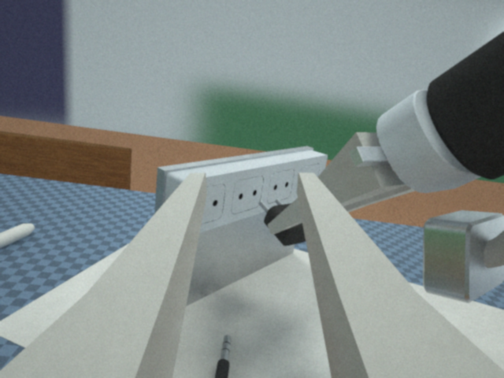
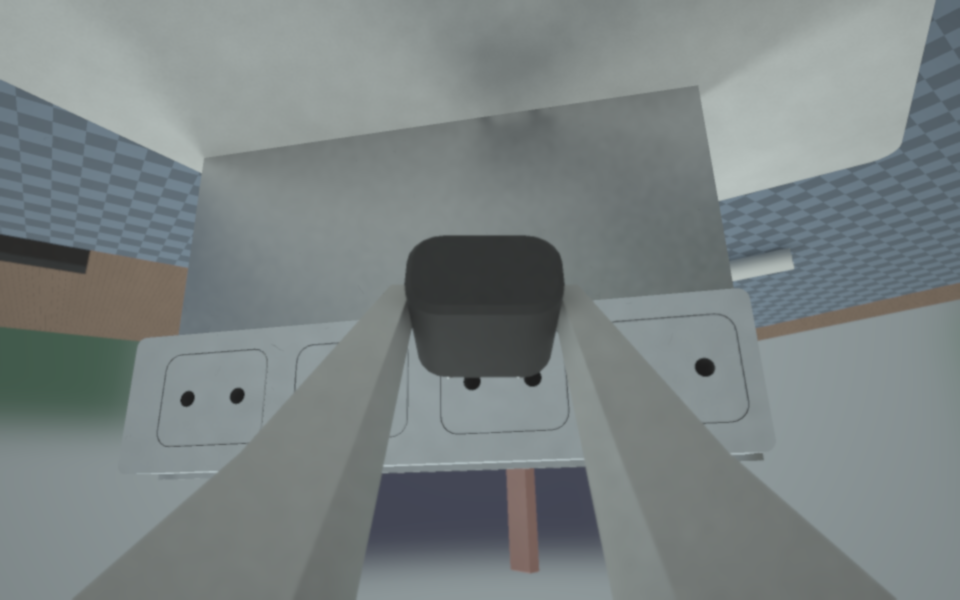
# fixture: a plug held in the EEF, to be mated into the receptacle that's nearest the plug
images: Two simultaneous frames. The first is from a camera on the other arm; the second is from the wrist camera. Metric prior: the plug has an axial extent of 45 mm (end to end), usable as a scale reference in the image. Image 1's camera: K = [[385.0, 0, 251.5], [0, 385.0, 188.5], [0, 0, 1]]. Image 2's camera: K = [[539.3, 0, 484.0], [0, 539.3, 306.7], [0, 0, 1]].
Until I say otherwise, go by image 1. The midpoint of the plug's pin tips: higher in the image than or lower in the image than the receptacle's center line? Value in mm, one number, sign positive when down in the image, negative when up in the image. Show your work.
Tip at [268, 201], receptacle at [247, 194]
Gap along the axis ≈ 22.7 mm
Pushed straight in, it lands at [249, 192]
Its miss has a component of 2.1 px up in the image
Scale that way ≈ 1.12 px/mm
Offset = 2.1 / 1.12 = 1.9 mm
So: -1.9
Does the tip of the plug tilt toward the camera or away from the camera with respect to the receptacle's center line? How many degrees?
away, 3°
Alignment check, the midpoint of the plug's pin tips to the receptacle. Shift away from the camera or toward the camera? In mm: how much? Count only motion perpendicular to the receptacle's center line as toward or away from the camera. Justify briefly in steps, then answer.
Image 1: tip at [268, 201], receptacle at [247, 194]
Image 2: tip at [484, 372], receptacle at [502, 379]
Let g be the gap along the axis, d the offset away from image 1's camera, and s the offset downward in image 1
s ≈ -1.8 mm
In image 1 it looks 18.6 mm out along the axis: 0.81 g + 0.59 d = 18.6
In image 2 it looks 4.8 mm out along the axis: 0.22 g + 0.9 d + 0.38 s = 4.8
Solving: g = 22.5 mm, d = 0.6 mm
So: toward, 0.6 mm
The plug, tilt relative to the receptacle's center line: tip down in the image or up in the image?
up
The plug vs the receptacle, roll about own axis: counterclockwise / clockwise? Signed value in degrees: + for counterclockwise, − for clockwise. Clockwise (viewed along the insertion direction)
0
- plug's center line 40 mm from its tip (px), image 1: [296, 231]
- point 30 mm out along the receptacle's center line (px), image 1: [274, 205]
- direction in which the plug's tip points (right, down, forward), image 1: [-0.54, -0.60, 0.60]
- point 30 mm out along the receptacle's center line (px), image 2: [483, 361]
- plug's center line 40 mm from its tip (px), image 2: [484, 282]
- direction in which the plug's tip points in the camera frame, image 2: [0.00, 0.57, 0.82]
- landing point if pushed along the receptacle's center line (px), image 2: [498, 384]
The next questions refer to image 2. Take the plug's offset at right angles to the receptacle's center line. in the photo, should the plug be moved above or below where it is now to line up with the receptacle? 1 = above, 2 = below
1
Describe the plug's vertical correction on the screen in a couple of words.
Move it up
